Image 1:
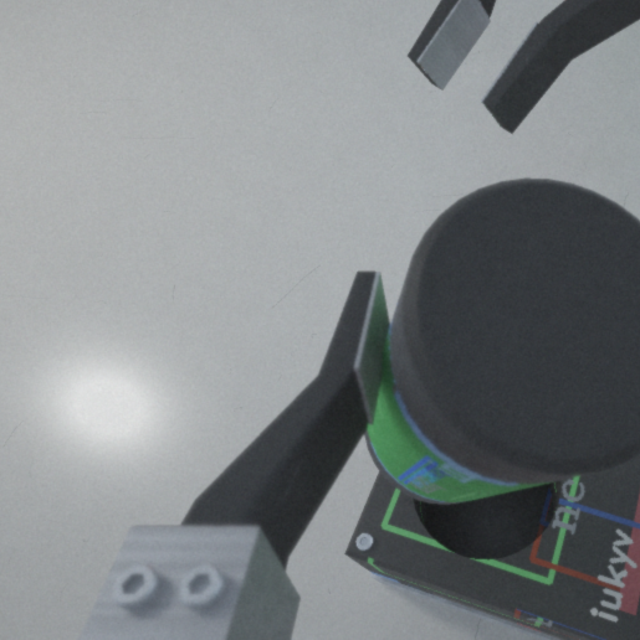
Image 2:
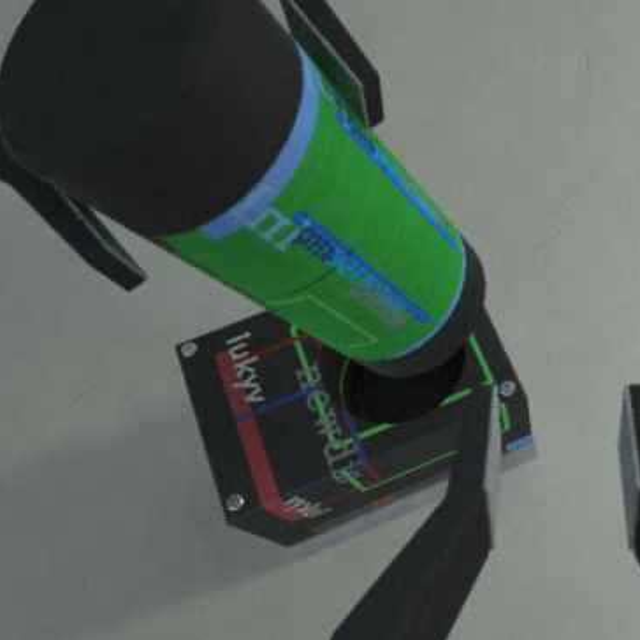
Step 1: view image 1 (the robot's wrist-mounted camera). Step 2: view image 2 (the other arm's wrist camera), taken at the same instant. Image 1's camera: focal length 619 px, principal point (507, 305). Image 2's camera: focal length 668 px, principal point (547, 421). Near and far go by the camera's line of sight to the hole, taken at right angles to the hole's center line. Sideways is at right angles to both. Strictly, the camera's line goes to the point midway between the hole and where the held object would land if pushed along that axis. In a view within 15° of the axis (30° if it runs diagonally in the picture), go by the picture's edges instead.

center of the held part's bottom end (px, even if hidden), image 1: (444, 421)
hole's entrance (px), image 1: (486, 479)
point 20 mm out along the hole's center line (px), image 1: (484, 464)
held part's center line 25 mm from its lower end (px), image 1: (460, 406)
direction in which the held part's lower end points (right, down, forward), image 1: [-0.27, 0.33, 0.90]
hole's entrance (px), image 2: (392, 354)
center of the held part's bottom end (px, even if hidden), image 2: (415, 303)
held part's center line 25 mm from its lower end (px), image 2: (371, 266)
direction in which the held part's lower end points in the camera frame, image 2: [0.32, 0.26, 0.91]
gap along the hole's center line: 36 mm
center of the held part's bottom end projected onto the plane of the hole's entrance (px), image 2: (434, 351)
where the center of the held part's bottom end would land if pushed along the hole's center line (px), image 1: (453, 454)
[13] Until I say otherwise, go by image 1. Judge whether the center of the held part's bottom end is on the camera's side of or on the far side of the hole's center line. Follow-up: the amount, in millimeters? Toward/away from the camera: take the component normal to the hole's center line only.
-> 12 mm to the far side
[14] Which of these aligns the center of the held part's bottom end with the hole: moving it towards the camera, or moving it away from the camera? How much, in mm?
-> 12 mm towards
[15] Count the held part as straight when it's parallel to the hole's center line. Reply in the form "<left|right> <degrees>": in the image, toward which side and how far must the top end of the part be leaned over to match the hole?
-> left 13
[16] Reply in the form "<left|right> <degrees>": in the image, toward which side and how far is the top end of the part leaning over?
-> right 13
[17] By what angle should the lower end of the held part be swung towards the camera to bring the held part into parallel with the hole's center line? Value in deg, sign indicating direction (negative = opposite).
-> +13
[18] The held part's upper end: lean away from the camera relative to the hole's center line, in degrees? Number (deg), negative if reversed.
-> -13
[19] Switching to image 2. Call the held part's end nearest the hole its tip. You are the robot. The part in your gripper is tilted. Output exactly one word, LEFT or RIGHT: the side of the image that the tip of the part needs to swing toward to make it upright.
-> LEFT
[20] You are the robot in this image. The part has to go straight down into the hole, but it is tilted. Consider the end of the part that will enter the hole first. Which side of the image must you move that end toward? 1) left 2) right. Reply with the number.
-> 1
